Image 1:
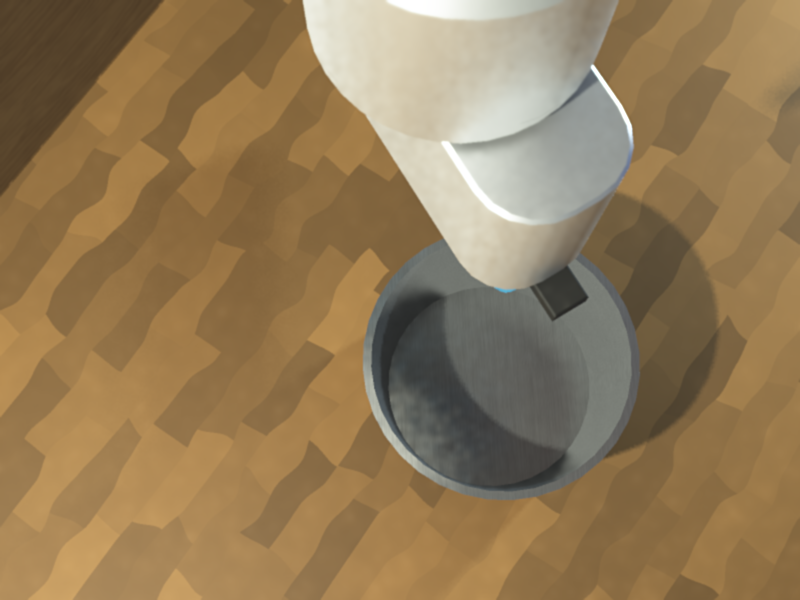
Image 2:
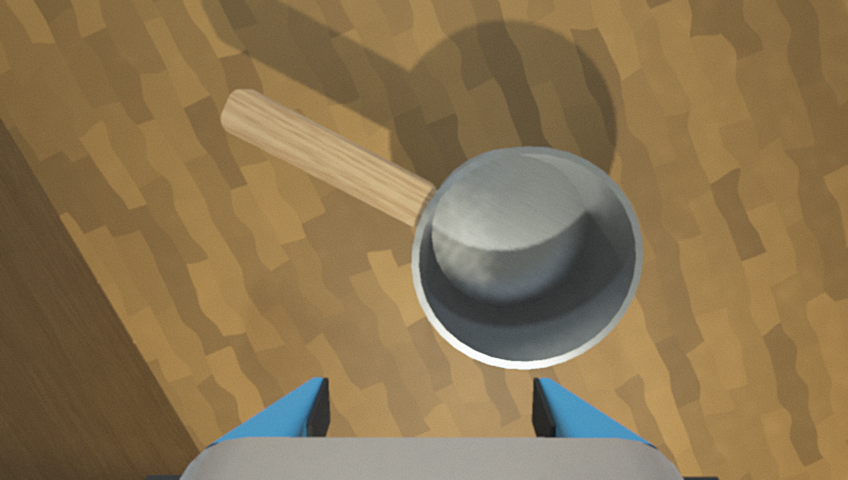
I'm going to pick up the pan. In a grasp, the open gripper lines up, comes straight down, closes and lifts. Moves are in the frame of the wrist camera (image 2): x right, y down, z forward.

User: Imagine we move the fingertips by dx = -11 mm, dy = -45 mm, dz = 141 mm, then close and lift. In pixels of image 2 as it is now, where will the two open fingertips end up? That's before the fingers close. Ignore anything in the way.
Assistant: [351, 246] and [464, 246]

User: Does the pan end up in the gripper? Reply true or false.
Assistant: true
